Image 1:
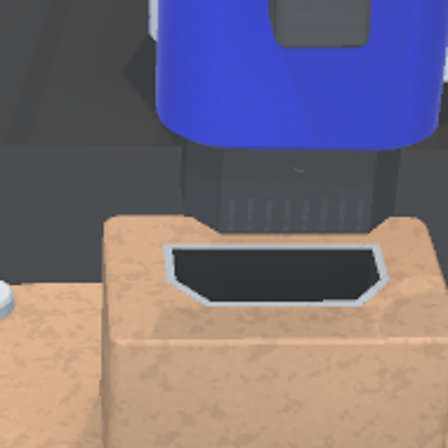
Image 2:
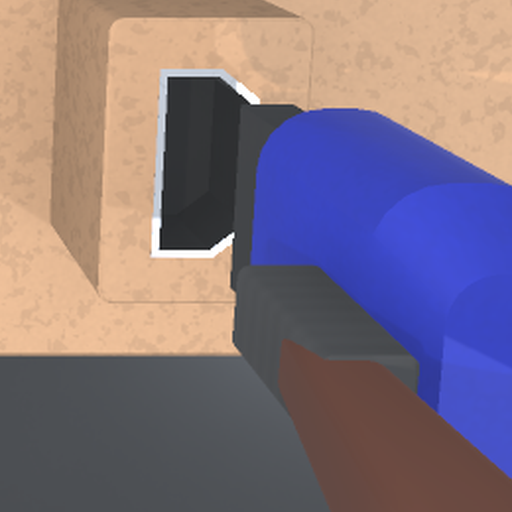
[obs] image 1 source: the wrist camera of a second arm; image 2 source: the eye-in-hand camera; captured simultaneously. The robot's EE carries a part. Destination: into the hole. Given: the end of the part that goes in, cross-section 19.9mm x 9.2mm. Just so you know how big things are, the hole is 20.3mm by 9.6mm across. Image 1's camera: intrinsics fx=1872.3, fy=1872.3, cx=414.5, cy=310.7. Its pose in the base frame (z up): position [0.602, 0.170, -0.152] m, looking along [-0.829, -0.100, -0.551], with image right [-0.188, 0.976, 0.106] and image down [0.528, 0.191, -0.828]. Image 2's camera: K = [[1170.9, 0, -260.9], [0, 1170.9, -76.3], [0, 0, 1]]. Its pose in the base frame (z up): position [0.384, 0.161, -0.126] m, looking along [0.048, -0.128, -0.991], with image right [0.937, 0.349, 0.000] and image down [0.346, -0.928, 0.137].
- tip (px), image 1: [288, 210]
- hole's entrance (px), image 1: [278, 274]
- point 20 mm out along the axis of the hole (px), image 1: [292, 94]
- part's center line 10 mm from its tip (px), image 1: [296, 116]
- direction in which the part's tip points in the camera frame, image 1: [-0.11, 0.83, 0.55]
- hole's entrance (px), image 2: [205, 164]
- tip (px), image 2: [278, 195]
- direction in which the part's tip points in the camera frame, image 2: [0.00, -0.14, 0.99]
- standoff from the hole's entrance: 10 mm
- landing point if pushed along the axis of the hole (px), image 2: [238, 164]
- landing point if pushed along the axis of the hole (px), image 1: [282, 295]
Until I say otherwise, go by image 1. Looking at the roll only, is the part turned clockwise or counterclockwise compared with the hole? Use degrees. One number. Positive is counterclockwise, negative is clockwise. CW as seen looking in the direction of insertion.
0
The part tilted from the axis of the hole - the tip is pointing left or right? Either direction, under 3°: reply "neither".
neither
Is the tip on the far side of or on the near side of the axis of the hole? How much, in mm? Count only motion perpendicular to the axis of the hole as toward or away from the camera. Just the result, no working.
4 mm to the near side
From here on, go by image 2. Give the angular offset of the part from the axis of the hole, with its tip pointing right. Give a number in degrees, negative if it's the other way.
0
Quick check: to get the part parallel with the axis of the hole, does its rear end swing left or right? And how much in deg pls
0°
